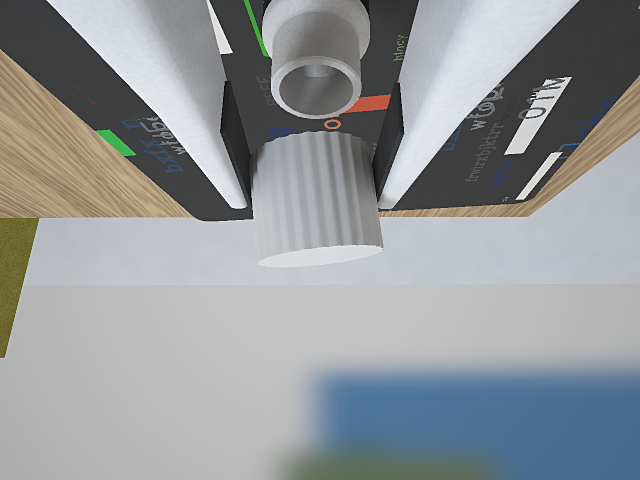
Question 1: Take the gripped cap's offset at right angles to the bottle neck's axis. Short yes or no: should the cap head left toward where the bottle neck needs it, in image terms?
No
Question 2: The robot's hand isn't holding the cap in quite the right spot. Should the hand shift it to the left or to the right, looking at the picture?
It should shift it to the right.
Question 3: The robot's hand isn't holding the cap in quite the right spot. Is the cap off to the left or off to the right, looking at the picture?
It's off to the left.
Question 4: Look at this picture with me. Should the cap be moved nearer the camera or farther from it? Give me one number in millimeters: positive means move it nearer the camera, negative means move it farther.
-9 mm
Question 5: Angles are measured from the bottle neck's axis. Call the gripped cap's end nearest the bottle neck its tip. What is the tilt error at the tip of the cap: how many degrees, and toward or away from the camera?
9° toward the camera
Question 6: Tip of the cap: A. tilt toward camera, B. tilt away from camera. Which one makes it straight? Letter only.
B
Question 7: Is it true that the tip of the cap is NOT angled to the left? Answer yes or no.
no
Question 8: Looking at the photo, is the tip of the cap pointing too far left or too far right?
It's pointing too far left.
